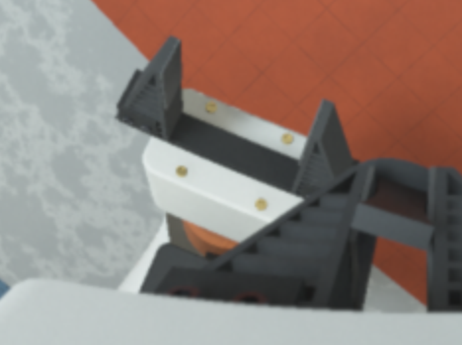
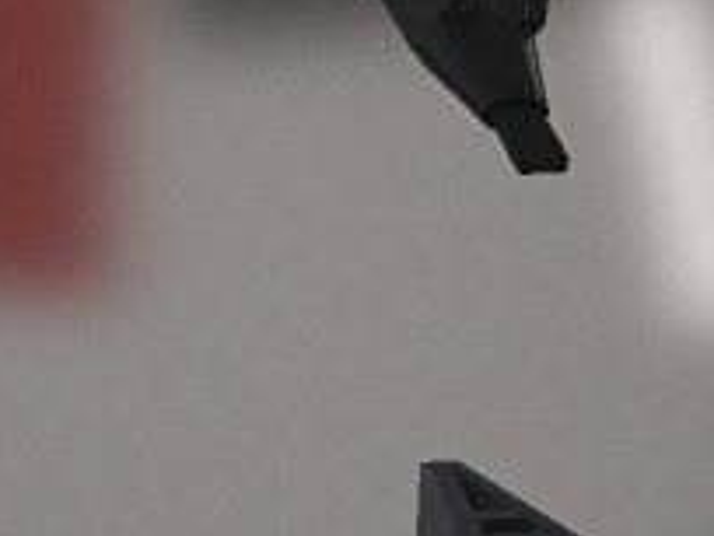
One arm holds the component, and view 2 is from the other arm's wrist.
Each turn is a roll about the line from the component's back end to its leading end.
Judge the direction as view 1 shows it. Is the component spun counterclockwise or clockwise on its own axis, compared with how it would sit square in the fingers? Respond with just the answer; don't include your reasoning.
clockwise
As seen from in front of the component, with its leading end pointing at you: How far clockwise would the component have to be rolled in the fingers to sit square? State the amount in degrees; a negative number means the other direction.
18
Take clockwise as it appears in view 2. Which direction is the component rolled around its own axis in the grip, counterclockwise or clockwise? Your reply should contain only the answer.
counterclockwise
